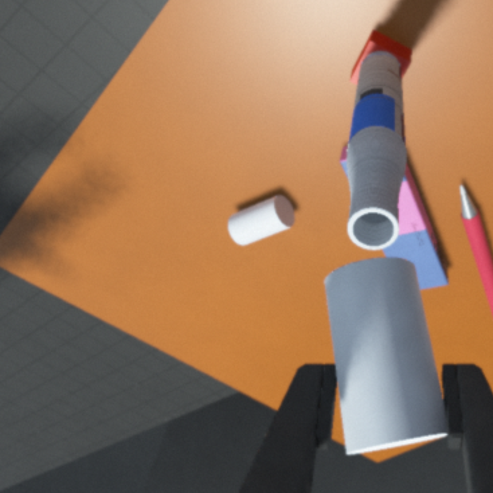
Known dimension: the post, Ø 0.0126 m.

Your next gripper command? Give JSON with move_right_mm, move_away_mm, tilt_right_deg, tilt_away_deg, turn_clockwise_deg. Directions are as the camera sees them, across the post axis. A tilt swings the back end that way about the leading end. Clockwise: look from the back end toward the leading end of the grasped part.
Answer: {"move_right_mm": 0.3, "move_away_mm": 6.0, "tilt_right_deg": -12, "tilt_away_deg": -31, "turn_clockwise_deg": 0}
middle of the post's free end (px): [373, 229]
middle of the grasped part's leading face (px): [370, 274]
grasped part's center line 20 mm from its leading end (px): [387, 375]
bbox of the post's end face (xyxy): [347, 208, 398, 250]
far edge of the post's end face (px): [372, 250]
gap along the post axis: 24.1 mm
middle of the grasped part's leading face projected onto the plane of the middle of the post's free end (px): [373, 209]
